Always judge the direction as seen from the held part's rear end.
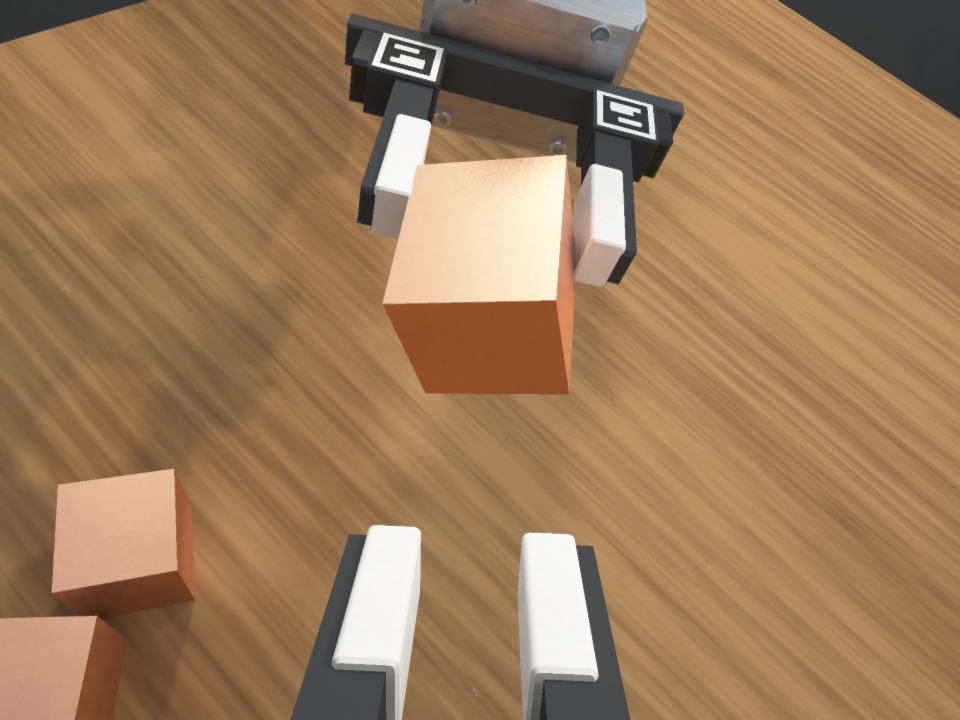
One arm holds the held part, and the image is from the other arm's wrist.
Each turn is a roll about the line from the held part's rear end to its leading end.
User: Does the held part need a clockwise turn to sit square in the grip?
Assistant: no
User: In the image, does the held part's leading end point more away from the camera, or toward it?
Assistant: toward
